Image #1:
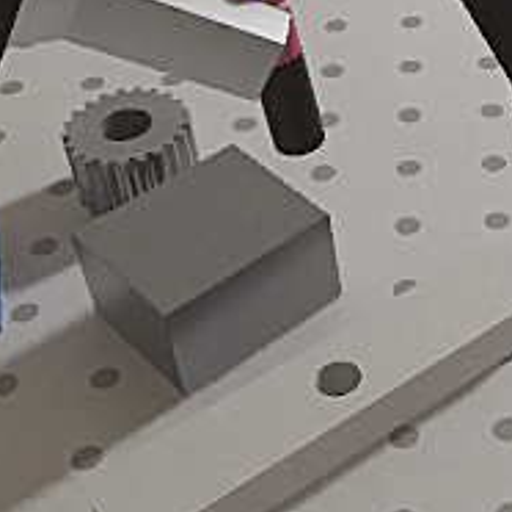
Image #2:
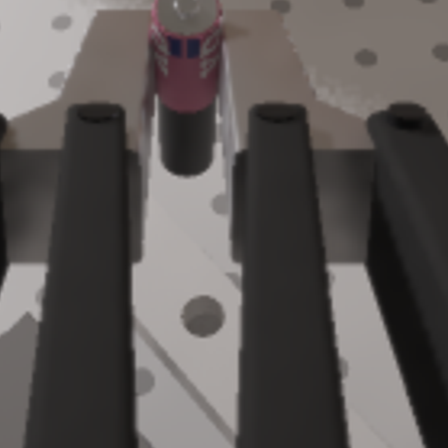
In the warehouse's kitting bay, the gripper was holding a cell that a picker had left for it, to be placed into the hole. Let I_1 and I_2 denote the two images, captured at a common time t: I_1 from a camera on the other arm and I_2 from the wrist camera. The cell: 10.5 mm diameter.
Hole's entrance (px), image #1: [338, 378]
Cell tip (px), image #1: [300, 140]
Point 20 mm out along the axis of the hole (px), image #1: [327, 318]
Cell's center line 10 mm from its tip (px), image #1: [289, 102]
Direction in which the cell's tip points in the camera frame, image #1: [0.07, 0.72, 0.69]
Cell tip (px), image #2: [186, 153]
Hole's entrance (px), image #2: [203, 316]
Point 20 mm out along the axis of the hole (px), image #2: [199, 280]
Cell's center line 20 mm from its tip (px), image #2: [186, 96]
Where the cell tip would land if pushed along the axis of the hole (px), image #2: [203, 313]
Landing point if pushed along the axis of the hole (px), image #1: [341, 378]

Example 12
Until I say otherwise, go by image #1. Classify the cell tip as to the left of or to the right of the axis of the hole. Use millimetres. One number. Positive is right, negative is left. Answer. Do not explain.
1

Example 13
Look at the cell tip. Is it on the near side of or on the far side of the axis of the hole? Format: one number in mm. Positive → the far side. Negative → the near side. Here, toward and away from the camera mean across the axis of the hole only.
0

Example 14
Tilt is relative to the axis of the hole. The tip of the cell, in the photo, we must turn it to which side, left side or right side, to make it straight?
left

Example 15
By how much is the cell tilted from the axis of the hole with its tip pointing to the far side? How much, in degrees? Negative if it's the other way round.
2
